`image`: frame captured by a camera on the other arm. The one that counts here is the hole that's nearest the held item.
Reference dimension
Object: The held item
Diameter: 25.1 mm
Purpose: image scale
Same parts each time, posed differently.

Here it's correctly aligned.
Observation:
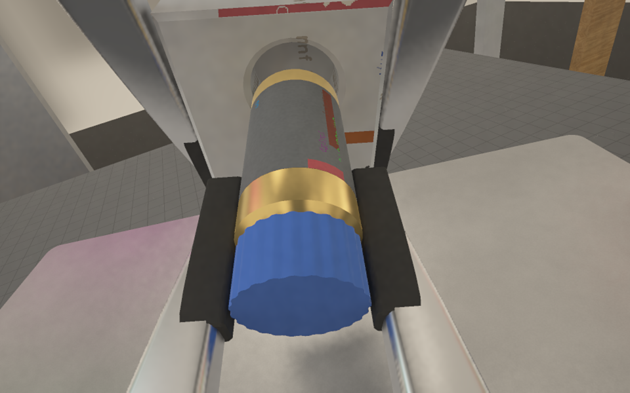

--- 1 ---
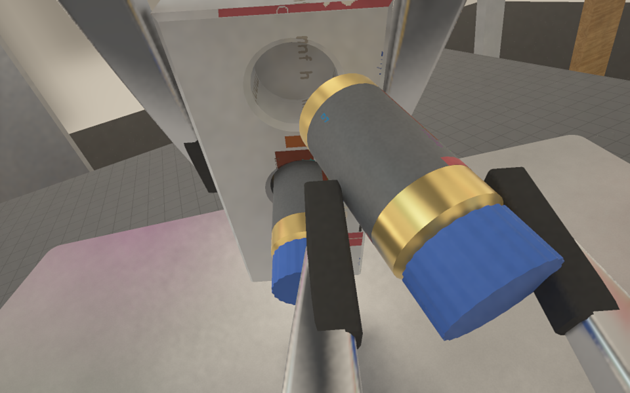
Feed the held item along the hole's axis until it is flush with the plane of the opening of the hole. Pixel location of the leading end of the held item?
(332, 87)

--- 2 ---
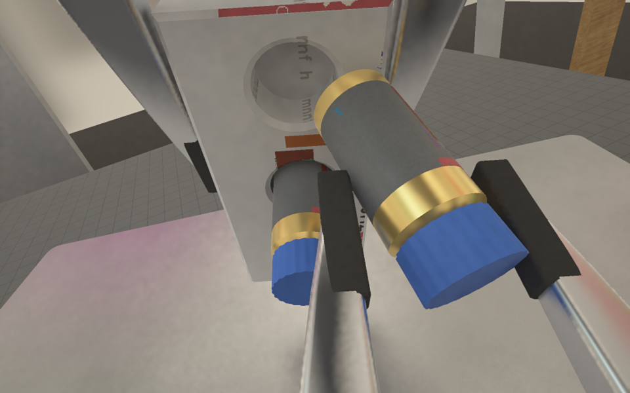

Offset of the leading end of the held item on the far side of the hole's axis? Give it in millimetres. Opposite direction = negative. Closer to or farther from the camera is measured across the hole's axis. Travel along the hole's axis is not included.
4.1

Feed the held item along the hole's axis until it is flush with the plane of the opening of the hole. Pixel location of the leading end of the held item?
(347, 94)

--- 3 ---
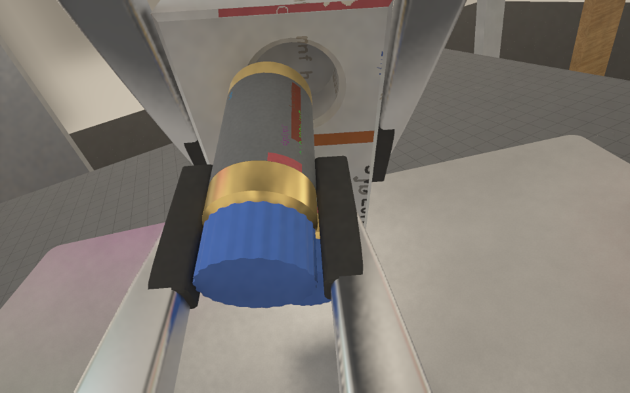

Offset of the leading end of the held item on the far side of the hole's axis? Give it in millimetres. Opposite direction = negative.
1.4

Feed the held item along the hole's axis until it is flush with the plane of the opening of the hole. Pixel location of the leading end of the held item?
(271, 92)

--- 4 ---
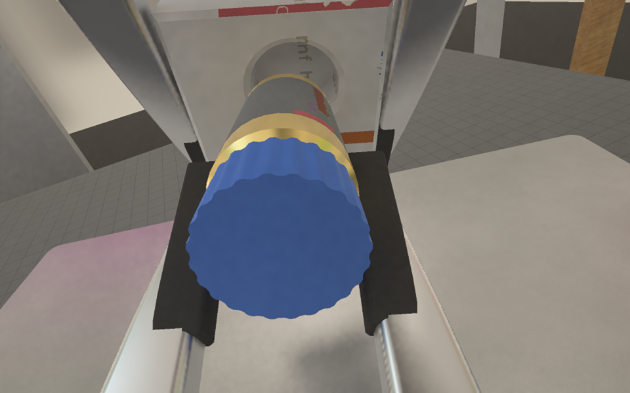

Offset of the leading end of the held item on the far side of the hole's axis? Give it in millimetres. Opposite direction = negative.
1.6

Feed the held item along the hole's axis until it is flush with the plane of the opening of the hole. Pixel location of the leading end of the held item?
(287, 94)

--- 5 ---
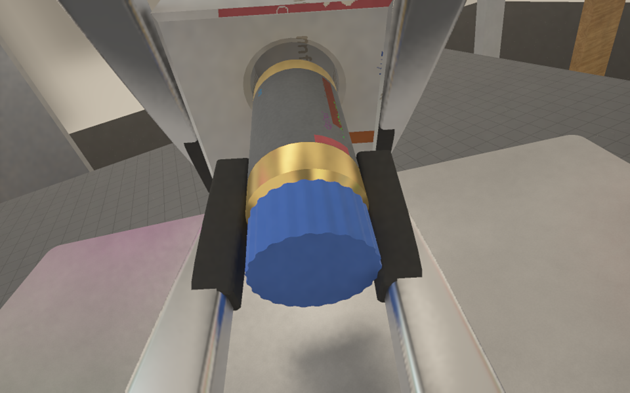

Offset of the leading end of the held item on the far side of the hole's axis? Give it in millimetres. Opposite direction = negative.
0.2

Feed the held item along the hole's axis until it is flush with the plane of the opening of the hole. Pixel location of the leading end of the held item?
(295, 90)

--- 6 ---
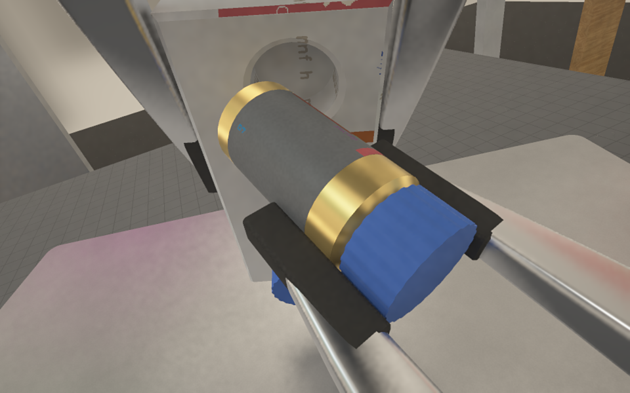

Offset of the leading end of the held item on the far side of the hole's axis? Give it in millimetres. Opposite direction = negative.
2.4

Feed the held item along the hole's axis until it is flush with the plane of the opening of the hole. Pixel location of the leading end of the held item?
(259, 93)

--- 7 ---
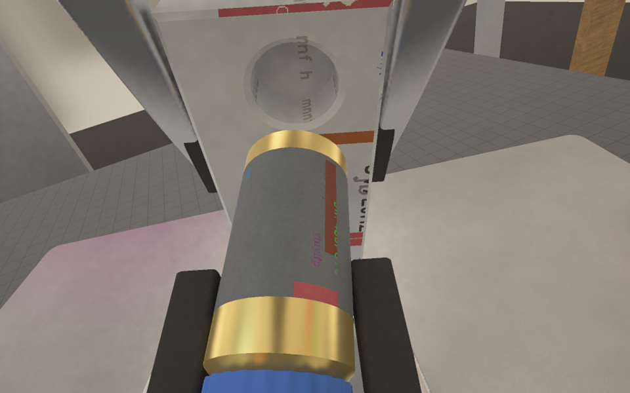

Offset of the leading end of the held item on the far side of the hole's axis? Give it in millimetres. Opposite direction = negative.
2.5

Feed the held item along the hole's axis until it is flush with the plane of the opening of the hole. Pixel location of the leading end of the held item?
(295, 97)
